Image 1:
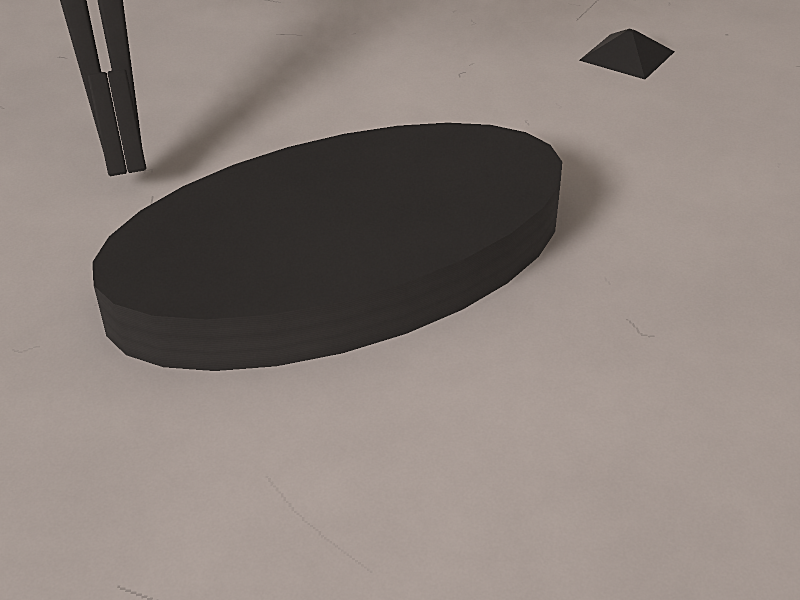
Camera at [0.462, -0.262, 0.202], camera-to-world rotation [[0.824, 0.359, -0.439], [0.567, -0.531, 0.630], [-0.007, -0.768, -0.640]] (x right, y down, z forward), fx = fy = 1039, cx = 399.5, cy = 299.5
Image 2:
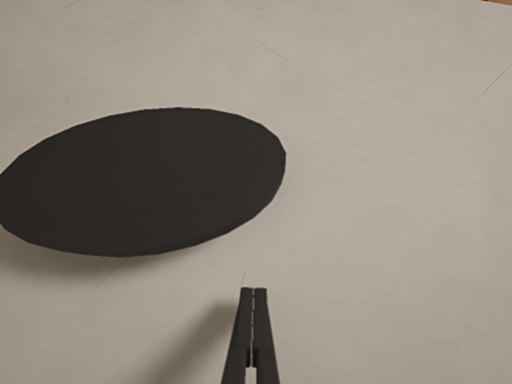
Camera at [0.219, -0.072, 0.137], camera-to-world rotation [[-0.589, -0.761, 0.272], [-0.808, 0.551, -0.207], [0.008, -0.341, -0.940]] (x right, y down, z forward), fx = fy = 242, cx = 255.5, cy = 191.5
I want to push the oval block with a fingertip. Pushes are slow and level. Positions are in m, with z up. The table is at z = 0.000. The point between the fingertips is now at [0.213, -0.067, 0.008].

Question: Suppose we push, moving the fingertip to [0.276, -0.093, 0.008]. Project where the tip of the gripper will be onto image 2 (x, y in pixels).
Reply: [225, 172]

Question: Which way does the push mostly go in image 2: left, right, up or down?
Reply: up

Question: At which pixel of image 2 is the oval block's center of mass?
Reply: [151, 179]

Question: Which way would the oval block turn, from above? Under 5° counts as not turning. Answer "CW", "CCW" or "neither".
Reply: CCW
